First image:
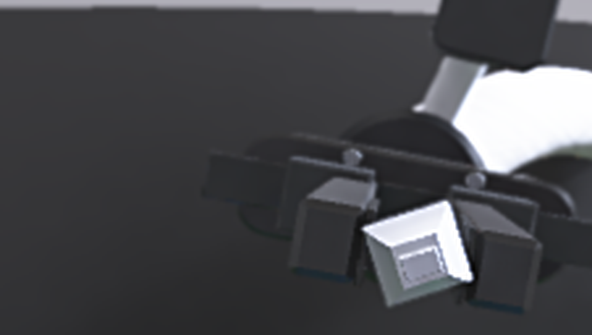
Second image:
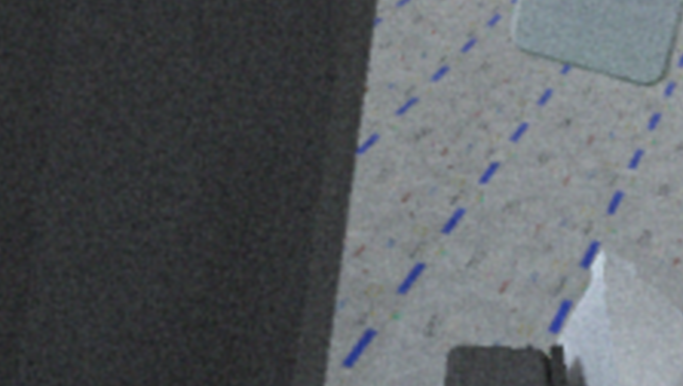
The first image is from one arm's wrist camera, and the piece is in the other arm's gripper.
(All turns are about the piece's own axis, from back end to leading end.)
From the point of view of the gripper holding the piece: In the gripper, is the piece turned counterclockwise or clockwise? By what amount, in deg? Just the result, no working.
clockwise, 28.1 degrees
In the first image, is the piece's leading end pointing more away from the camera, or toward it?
toward
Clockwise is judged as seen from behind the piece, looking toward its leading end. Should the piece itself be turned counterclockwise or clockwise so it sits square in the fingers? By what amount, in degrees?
counterclockwise, 28.1 degrees
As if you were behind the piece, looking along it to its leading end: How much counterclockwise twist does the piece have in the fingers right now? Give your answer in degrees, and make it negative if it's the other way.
-28.1
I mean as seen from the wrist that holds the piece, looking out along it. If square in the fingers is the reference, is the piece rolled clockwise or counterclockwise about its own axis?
clockwise
